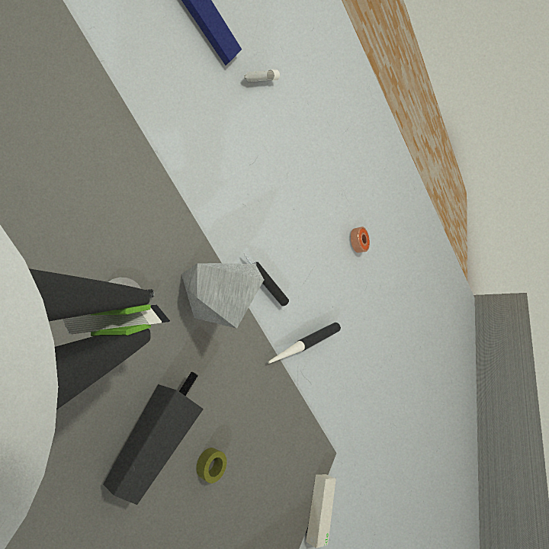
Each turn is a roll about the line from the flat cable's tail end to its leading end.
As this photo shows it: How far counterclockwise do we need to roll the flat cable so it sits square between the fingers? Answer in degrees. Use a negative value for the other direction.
30
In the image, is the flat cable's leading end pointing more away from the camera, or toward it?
away
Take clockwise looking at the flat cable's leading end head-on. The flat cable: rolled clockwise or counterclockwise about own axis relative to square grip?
counterclockwise
